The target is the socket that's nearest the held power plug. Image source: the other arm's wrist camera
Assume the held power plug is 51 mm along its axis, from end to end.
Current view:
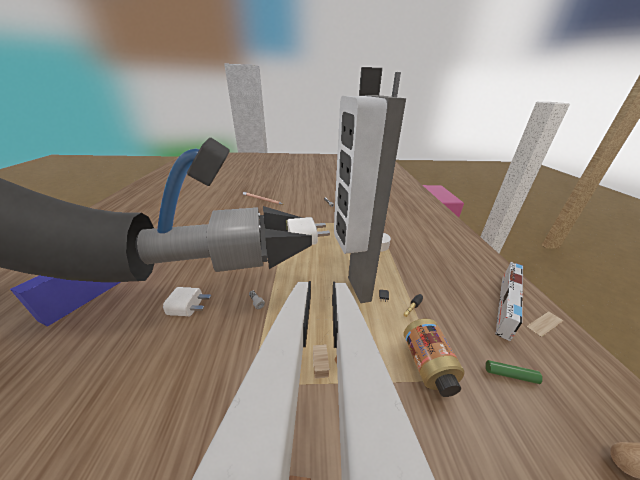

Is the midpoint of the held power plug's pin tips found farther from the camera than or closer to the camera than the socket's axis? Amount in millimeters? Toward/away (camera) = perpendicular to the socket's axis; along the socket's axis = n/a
Hard to tell from this view: probably between 16 mm closer and 4 mm farther. A closer look or another angle would help.

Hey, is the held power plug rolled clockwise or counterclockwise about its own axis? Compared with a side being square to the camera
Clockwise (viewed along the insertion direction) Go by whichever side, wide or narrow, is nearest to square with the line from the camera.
Clockwise

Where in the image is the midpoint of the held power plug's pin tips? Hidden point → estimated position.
(327, 228)

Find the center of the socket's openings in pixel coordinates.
(340, 227)

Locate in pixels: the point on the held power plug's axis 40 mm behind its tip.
(297, 231)

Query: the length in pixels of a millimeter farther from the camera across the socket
0.2

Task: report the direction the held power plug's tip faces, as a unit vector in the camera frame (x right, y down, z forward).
[0.97, -0.11, 0.23]

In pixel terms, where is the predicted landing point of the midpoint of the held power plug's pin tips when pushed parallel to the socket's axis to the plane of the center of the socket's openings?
(340, 227)
